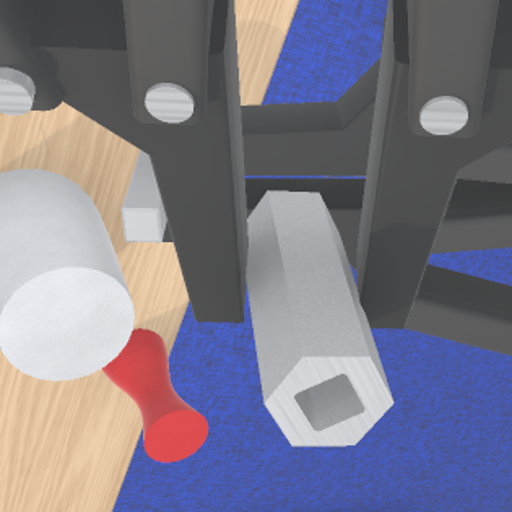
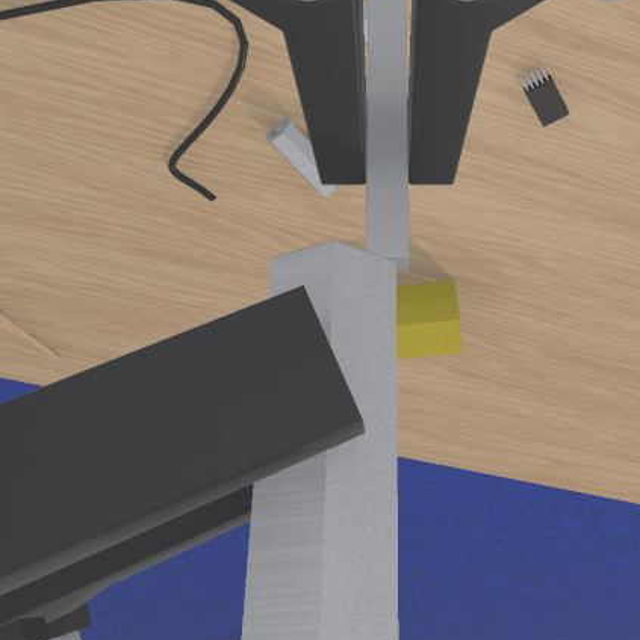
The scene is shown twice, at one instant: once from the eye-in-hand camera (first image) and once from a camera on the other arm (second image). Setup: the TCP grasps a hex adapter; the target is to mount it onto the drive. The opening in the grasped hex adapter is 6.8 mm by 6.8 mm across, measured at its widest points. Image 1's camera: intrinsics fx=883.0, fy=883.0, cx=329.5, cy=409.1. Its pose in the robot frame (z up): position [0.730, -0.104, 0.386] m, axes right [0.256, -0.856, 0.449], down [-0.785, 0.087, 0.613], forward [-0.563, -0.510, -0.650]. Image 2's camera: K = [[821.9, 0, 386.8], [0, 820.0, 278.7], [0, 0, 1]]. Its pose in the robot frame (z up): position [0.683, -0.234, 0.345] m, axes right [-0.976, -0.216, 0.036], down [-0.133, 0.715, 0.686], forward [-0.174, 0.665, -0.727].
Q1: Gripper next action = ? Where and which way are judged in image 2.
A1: Swing the hex adapter's rear end 6.6° away from the camera, pivoting on its leading end. Roll it 26.2° clockwise, as seen from its rear end. Move the hex adapter 6.8 mm right and 24.4 mm away from the camera. Then push it straight on.
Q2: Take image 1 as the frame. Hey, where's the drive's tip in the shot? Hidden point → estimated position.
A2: (141, 226)
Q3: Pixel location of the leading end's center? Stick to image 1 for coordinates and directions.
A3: (289, 231)
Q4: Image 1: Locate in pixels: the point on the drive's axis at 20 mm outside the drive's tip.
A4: (124, 290)
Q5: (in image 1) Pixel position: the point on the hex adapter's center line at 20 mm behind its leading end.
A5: (306, 301)
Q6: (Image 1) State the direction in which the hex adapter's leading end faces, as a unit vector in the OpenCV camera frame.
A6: [-0.15, -0.64, 0.76]
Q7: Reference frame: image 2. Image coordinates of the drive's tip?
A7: (387, 264)
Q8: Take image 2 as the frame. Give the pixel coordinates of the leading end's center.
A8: (333, 274)
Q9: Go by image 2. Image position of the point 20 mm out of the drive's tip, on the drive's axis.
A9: (387, 399)
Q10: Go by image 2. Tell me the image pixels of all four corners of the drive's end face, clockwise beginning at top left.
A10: (368, 257), (406, 257), (405, 271), (369, 271)
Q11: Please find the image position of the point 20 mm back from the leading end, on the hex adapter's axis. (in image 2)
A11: (327, 446)
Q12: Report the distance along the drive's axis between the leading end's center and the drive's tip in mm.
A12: 11.5 mm
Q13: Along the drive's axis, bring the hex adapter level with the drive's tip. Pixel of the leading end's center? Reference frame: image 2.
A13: (335, 184)
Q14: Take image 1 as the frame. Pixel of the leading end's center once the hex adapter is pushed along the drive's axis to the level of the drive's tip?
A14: (289, 197)
